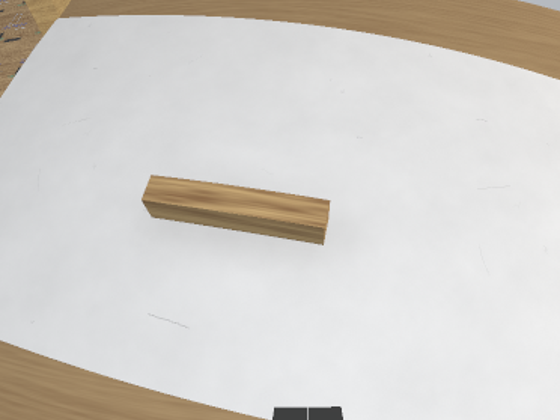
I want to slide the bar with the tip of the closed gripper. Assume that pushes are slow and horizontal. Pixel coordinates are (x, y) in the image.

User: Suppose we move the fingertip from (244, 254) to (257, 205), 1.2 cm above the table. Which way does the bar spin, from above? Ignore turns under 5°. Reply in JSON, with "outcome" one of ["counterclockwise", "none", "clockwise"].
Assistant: {"outcome": "counterclockwise"}
